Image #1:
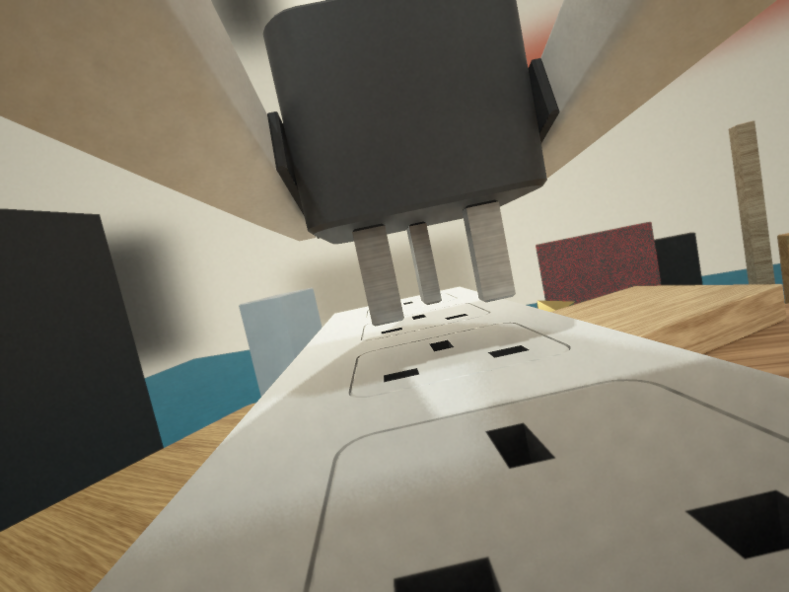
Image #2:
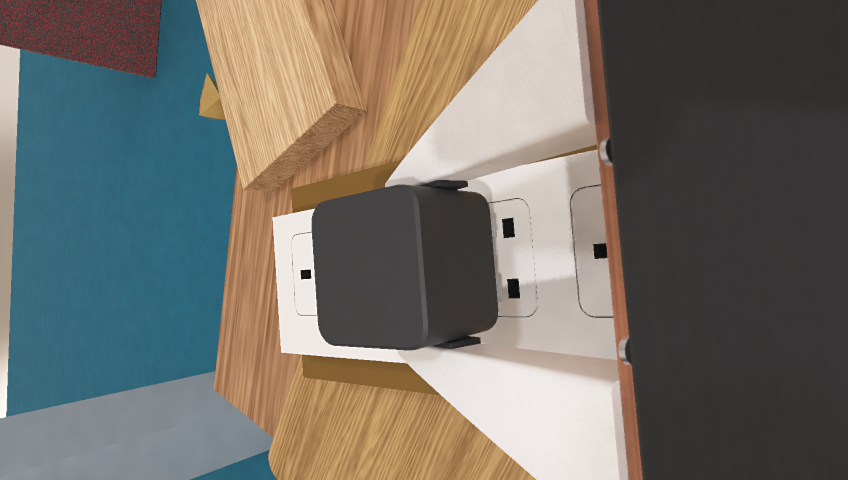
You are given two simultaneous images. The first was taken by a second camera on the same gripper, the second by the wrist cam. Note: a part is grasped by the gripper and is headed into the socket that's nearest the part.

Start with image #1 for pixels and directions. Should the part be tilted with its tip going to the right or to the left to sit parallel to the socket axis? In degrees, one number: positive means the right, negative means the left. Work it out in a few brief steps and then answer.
Tip at (436, 305)
50 mm back along its center line: (389, 74)
If it were straight, that would be at (389, 74)
The difference has a component of 0.2 px to the right
At about 4.79 px/mm, that's 0.2 / 4.79 = 0.0 mm
Its rear end leans asin(0.0 / 50) = 0° that way
=> 0
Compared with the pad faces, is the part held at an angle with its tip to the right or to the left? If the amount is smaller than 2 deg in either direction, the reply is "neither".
neither
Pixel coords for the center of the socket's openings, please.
(446, 352)
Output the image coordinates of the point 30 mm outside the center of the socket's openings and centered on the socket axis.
(419, 219)
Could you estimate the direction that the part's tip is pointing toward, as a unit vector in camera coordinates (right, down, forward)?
[0.21, 0.97, 0.09]
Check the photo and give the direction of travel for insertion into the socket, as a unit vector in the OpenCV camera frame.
[0.21, 0.97, 0.09]
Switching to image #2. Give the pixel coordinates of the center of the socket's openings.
(489, 259)
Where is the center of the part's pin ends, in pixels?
(472, 261)
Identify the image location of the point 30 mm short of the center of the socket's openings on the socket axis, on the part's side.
(438, 263)
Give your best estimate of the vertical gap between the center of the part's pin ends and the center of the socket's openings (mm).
10.8
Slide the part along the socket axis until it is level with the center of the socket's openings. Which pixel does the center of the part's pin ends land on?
(489, 260)
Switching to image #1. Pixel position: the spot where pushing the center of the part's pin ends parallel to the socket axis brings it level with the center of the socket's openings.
(445, 352)
